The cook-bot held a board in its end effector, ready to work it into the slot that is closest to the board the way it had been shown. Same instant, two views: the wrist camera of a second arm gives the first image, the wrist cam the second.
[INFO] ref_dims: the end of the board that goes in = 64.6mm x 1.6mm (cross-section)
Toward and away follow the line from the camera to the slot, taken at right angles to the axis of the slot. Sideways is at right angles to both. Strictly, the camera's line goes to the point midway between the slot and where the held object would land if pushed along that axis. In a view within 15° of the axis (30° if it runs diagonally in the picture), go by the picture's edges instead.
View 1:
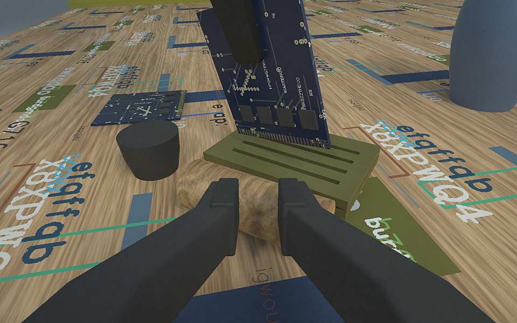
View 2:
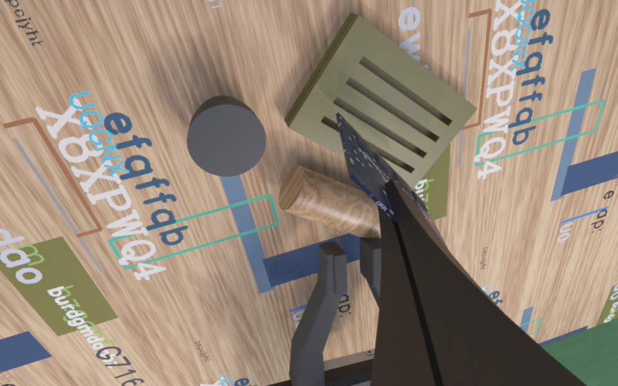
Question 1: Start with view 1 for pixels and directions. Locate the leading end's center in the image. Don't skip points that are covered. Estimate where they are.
(278, 139)
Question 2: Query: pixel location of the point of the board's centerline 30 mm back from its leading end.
(263, 85)
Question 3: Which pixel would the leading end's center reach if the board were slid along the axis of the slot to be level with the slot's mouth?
(278, 163)
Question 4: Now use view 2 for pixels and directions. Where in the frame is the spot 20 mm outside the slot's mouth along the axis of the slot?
(387, 163)
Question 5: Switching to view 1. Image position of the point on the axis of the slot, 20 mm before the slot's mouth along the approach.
(281, 131)
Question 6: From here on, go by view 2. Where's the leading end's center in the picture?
(380, 158)
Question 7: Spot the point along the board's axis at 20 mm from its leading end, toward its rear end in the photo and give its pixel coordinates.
(387, 175)
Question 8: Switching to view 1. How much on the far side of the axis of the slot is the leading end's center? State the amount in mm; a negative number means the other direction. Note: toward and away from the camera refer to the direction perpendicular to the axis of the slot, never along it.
1
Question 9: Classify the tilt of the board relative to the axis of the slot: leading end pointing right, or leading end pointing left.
Right
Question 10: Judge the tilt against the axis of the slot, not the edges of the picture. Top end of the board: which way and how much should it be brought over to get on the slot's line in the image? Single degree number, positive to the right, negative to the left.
15°
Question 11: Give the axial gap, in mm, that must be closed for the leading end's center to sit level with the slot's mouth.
15 mm
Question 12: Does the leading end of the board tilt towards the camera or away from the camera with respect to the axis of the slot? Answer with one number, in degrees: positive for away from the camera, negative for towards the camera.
-2
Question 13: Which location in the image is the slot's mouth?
(281, 164)
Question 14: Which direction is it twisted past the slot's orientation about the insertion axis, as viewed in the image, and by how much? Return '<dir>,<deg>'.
clockwise,12
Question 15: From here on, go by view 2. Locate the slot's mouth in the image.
(371, 147)
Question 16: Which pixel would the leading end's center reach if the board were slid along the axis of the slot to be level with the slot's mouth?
(369, 145)
